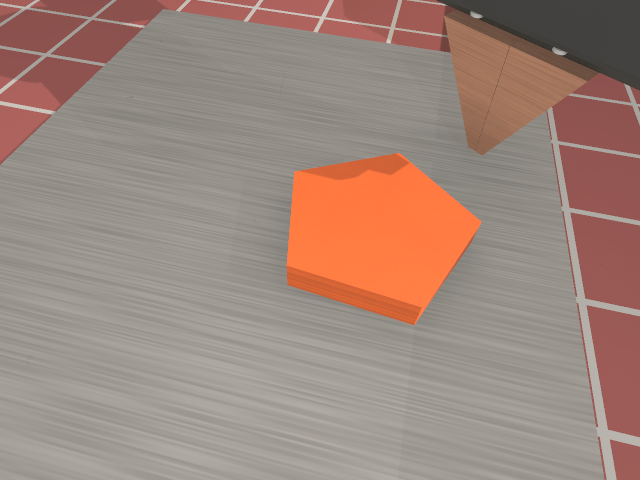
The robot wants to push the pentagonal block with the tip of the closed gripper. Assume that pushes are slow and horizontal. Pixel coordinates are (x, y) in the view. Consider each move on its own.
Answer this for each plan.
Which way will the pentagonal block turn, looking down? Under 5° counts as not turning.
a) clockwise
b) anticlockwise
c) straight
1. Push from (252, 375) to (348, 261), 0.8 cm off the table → c
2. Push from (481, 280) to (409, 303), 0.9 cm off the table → a
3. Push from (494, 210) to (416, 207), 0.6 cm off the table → b
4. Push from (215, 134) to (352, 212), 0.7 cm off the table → c
